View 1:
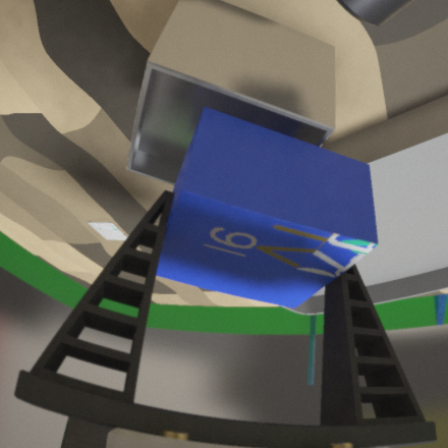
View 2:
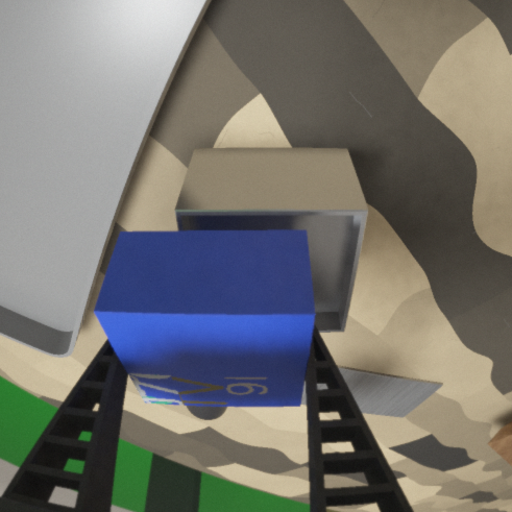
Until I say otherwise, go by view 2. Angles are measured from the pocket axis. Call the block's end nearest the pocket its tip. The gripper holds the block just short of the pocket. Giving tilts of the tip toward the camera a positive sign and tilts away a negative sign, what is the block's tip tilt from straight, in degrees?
+5°

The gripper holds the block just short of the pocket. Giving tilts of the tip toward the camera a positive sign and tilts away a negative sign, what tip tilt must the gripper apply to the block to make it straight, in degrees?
-5°

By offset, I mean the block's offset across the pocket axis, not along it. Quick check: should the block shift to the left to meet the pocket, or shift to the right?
It should shift to the right.

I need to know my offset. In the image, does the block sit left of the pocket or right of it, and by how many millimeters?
Left of it, 16 mm

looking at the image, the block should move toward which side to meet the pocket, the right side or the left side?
the right side
